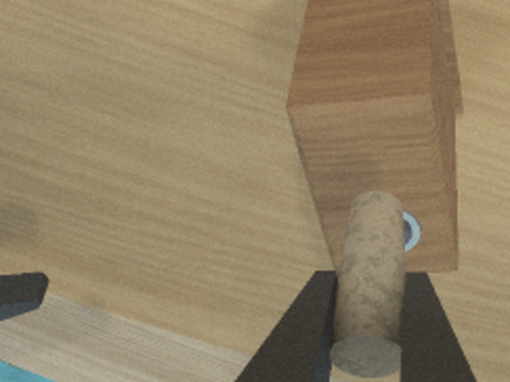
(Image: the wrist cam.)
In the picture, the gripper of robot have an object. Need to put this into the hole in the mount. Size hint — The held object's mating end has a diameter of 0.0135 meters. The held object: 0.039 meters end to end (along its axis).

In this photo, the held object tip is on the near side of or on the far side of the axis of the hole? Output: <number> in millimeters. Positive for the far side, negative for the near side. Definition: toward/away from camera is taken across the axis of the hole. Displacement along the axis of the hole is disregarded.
-27.0
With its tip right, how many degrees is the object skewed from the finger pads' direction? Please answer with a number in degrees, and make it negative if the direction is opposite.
0.0
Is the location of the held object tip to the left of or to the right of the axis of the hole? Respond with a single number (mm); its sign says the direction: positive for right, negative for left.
-2.1
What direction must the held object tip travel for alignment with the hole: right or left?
Right
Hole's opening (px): (384, 232)
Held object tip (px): (376, 209)
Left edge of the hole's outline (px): (356, 230)
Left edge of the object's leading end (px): (350, 207)
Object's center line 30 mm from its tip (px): (369, 319)
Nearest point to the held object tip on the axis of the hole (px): (381, 287)
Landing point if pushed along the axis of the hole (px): (380, 153)
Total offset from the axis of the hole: 27.0 mm
